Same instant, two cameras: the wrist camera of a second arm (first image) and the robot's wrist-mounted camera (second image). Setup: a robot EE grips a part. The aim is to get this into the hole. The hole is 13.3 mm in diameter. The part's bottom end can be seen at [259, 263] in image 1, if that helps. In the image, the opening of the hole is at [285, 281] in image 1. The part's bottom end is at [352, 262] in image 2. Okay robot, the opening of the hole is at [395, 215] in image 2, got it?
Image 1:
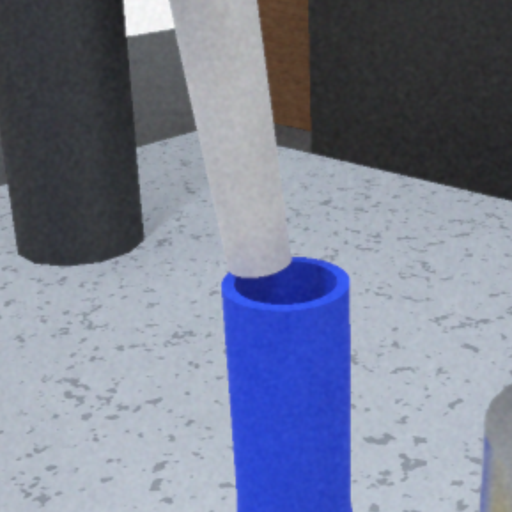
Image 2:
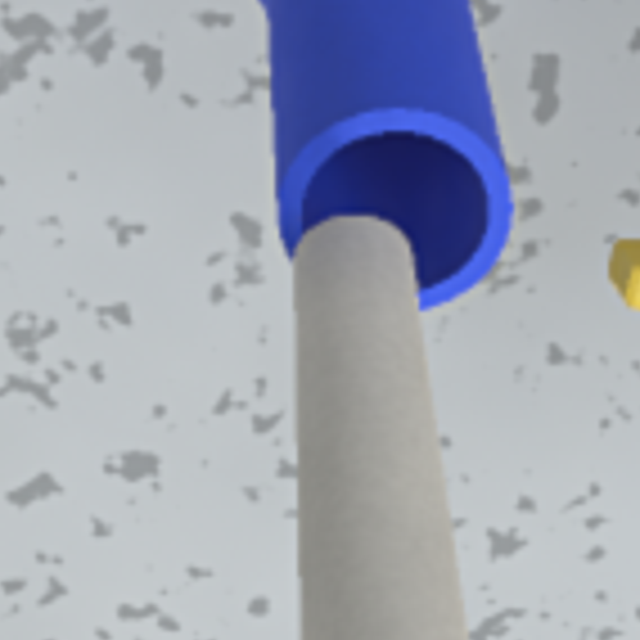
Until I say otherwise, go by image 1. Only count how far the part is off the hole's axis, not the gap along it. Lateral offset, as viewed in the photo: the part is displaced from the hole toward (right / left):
Left
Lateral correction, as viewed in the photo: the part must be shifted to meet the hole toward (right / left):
Right
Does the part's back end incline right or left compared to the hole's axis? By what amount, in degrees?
Left, 7°
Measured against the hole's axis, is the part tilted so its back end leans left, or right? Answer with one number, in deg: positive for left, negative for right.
7
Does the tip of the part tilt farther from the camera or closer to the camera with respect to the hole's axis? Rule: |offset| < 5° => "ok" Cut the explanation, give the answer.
ok
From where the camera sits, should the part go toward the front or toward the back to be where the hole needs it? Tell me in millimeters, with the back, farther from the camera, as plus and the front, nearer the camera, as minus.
-2.7 mm
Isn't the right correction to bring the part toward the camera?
Yes
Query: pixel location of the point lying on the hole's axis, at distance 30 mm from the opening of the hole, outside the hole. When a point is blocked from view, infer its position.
[276, 41]
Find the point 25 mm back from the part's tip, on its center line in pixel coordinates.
[225, 70]
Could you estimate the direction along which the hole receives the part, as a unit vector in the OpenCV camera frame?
[0.02, 0.89, 0.45]
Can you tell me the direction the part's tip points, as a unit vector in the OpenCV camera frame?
[0.13, 0.88, 0.46]
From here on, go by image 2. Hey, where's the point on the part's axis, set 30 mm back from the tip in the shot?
[378, 573]
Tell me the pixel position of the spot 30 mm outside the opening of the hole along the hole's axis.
[430, 475]
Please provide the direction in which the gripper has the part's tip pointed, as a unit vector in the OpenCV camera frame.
[-0.12, -0.72, 0.69]
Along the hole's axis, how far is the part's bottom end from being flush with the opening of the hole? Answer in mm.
1.6 mm
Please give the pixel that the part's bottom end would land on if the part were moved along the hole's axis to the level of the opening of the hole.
[351, 250]
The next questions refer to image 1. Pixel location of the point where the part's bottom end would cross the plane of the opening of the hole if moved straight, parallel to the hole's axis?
[260, 274]
